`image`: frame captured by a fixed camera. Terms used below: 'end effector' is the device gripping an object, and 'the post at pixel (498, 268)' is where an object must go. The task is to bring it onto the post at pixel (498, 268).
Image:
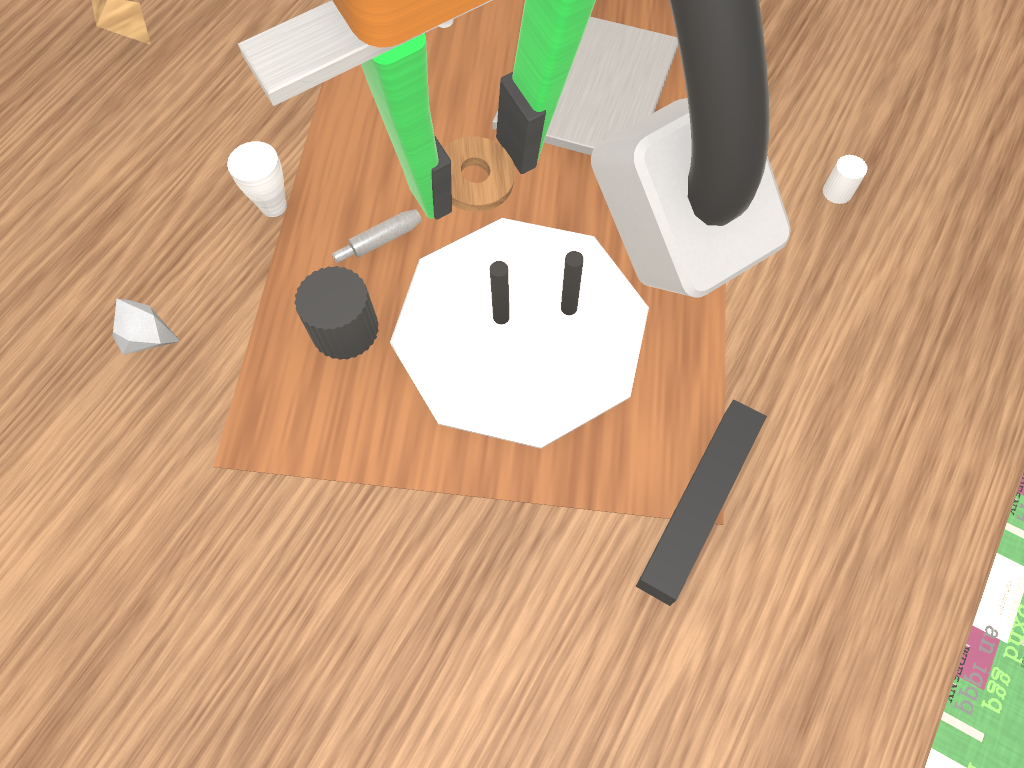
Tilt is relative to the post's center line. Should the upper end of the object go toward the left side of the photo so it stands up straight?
Yes
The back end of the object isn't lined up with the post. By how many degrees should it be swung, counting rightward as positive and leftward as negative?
-7°
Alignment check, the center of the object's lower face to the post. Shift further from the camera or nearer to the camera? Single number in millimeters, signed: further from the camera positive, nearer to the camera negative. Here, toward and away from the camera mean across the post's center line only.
-14.5
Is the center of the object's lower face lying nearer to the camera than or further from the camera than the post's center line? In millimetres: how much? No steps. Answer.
14.5 mm further
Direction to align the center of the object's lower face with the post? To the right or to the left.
Right
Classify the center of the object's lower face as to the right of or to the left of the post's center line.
Left
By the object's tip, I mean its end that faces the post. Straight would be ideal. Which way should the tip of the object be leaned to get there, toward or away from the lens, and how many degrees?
Toward the lens, 5°
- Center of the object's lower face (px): [474, 177]
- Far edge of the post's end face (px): [498, 260]
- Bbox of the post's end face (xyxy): [489, 260, 508, 276]
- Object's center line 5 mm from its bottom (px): [475, 170]
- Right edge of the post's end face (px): [508, 268]
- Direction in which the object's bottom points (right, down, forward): [-0.11, 0.32, 0.94]
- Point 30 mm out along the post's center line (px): [496, 228]
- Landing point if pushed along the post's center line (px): [480, 242]
